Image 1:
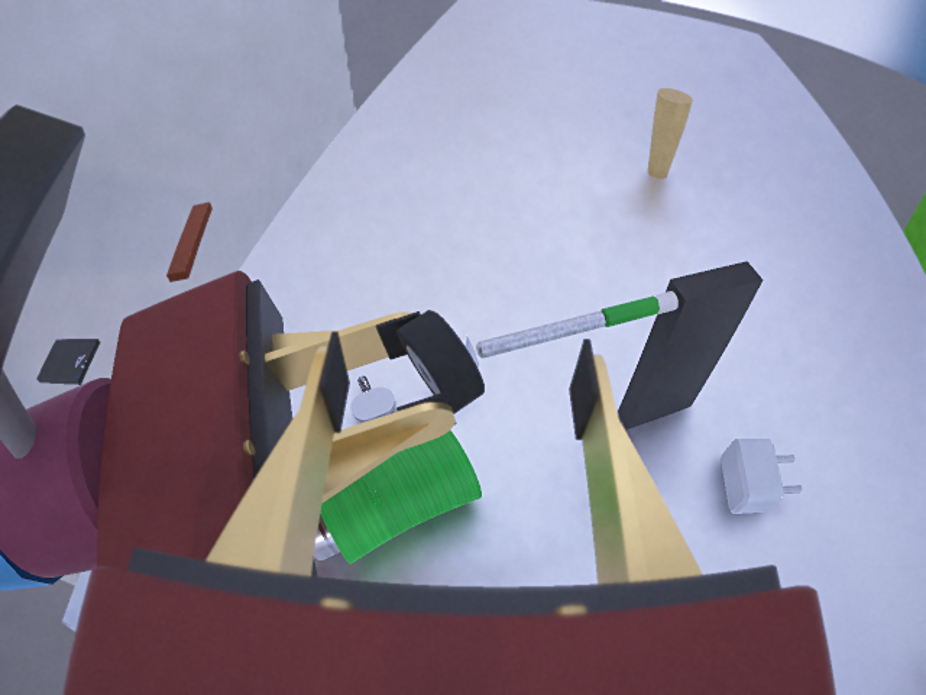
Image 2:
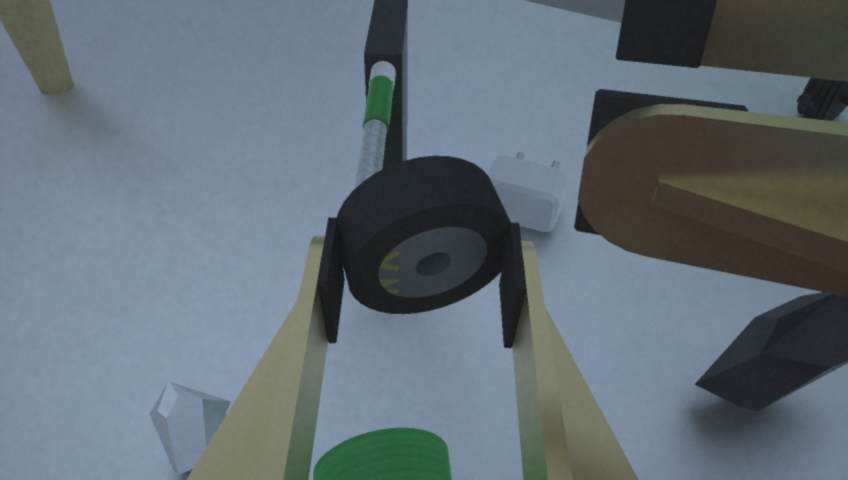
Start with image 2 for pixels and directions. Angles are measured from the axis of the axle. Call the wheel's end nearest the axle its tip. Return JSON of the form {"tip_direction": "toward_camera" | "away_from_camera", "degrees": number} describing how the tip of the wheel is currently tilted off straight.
{"tip_direction": "toward_camera", "degrees": 8}
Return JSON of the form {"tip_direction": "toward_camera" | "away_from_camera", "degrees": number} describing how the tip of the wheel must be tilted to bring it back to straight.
{"tip_direction": "away_from_camera", "degrees": 8}
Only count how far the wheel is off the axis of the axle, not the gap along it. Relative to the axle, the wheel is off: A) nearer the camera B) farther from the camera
A
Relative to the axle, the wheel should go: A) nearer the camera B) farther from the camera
B
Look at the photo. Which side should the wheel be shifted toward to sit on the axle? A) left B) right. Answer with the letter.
A
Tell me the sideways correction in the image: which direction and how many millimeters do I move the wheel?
Left, 11.1 mm
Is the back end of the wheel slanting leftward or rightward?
It slants rightward.
